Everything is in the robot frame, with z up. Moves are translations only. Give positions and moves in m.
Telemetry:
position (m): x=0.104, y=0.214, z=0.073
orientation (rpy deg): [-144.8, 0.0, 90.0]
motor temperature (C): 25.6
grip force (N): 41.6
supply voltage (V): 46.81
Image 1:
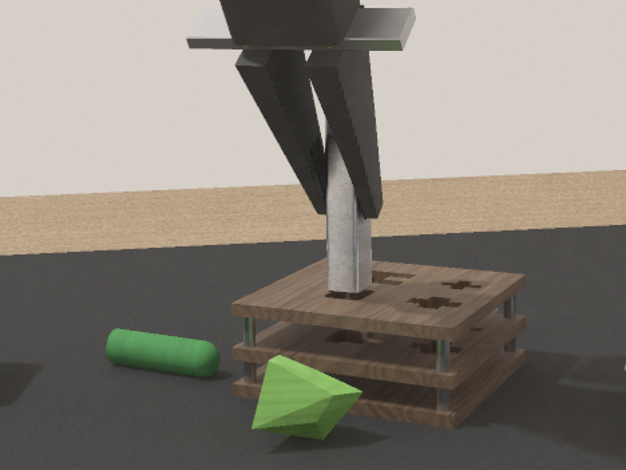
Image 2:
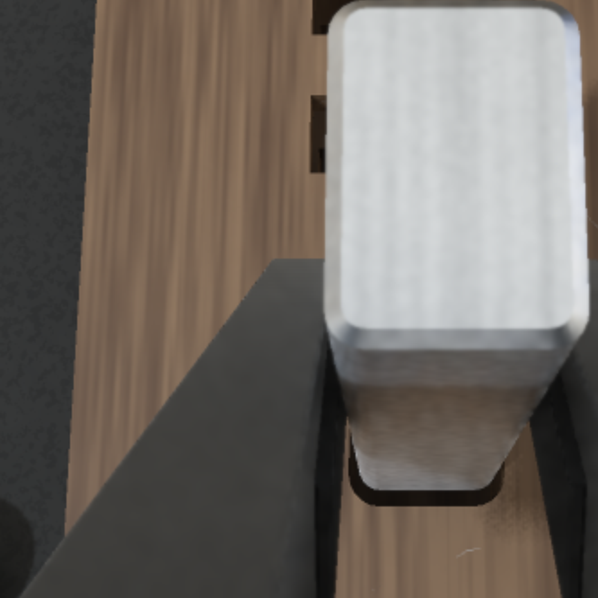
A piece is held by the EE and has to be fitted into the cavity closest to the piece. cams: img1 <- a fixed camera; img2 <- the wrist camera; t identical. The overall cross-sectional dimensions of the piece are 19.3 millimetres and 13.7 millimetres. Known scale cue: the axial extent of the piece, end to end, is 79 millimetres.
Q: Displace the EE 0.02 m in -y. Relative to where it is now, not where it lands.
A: x=0.000, y=-0.020, z=0.000
